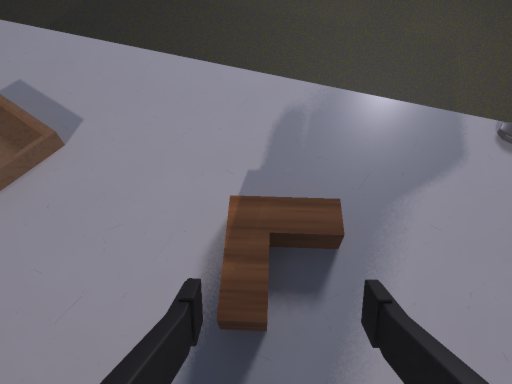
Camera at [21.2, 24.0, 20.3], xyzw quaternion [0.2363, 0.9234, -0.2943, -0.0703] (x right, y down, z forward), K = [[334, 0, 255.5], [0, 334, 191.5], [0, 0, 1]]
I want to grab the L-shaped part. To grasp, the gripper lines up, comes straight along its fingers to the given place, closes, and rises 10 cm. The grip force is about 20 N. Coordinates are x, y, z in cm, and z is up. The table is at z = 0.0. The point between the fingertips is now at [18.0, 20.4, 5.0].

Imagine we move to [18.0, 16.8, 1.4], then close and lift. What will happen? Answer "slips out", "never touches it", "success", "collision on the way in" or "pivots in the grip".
success

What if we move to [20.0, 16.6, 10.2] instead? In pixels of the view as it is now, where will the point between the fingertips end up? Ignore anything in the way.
[190, 193]

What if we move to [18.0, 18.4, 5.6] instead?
[260, 259]
